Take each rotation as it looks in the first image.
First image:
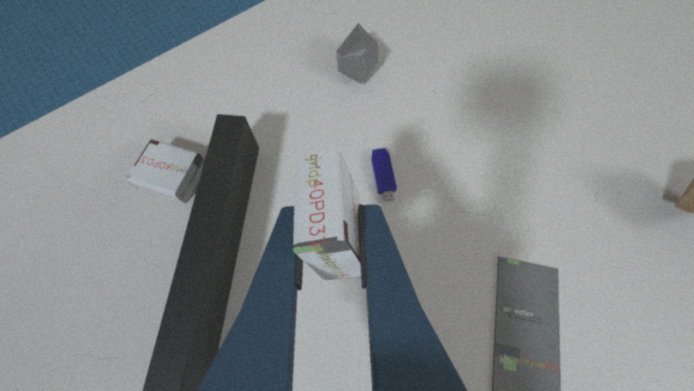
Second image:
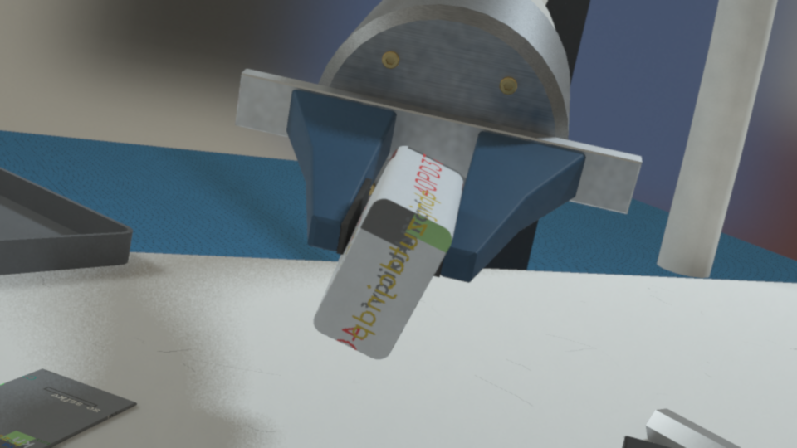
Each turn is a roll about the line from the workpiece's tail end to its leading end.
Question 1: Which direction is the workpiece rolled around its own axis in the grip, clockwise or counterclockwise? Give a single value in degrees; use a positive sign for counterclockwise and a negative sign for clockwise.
15

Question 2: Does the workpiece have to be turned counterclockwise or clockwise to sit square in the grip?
clockwise
